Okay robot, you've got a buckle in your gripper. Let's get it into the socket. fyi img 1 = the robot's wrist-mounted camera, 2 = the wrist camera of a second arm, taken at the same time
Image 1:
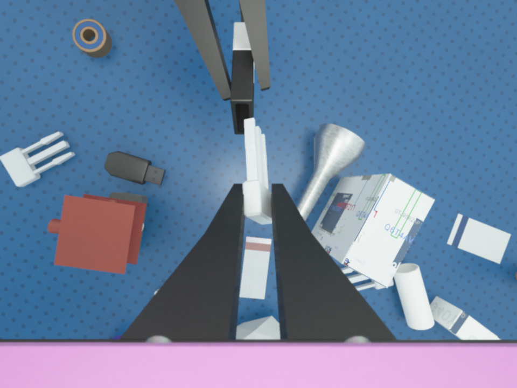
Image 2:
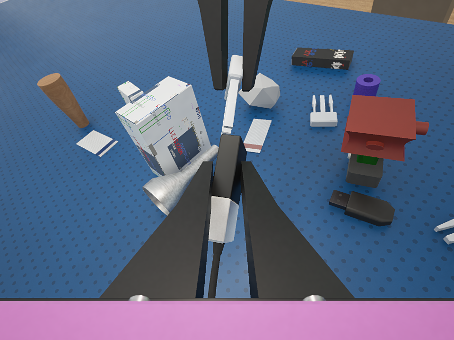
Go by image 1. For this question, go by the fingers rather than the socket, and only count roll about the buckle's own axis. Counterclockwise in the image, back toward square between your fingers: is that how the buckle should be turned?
No
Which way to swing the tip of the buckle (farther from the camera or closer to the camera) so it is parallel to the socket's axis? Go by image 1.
Farther
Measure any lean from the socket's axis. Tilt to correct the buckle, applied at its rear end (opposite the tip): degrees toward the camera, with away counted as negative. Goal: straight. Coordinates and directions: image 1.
7°
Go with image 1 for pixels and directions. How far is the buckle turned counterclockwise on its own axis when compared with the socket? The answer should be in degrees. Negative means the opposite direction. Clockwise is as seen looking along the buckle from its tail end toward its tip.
+17
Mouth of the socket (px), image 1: (242,119)
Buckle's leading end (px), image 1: (255,128)
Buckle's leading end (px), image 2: (226,134)
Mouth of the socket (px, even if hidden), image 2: (235,143)
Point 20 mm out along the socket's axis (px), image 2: (240,109)
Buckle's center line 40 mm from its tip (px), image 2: (234,75)
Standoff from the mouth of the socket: 4.8 mm
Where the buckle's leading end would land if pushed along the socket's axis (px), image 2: (224,143)
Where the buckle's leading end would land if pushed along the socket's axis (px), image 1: (255,119)
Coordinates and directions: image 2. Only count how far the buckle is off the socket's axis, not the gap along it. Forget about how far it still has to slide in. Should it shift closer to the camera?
Yes
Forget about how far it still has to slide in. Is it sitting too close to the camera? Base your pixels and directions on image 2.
No
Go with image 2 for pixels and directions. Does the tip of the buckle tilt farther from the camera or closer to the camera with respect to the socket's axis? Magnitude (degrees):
Closer, 8°
